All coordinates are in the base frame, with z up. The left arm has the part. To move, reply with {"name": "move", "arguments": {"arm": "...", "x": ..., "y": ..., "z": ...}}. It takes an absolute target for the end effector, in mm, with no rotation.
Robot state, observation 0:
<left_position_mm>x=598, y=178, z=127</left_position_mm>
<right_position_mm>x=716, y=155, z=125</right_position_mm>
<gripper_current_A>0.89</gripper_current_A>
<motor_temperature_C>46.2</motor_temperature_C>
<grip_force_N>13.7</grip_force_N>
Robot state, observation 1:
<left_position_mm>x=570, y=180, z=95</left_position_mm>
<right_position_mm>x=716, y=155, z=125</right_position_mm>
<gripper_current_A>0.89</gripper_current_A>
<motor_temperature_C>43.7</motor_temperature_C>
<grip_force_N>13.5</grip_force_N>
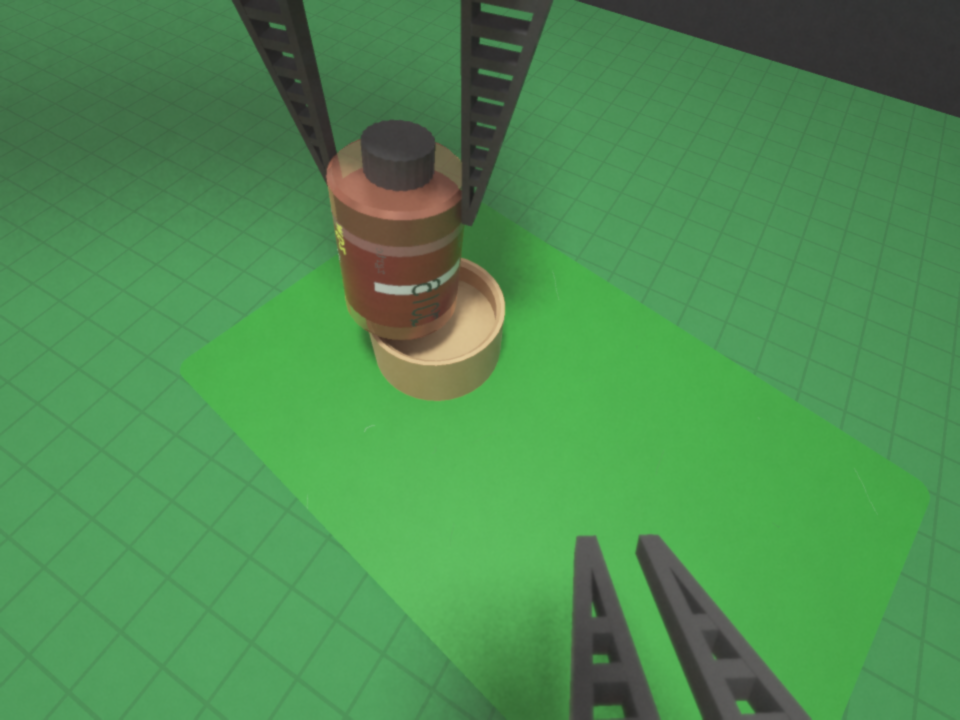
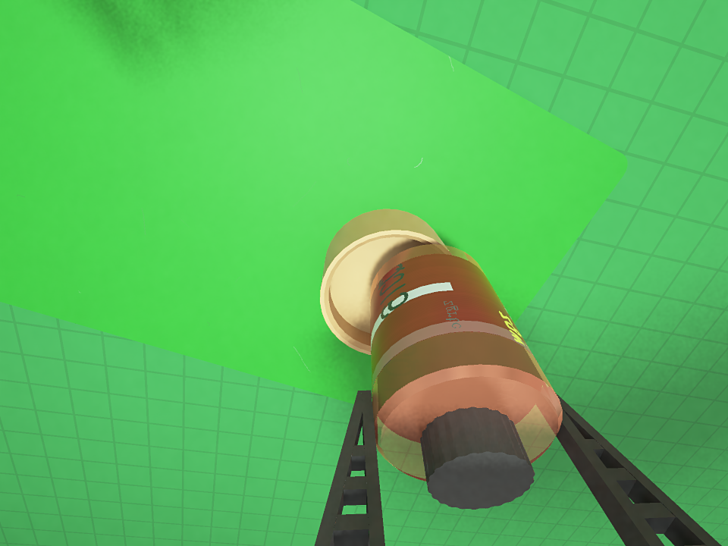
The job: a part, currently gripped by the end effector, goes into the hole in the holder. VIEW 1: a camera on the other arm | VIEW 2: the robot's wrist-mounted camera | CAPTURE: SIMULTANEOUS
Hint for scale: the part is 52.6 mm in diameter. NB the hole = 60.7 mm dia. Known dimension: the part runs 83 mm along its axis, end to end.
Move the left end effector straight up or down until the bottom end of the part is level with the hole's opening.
{"name": "move", "arguments": {"arm": "left", "x": 570, "y": 180, "z": 91}}

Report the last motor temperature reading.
43.7 C
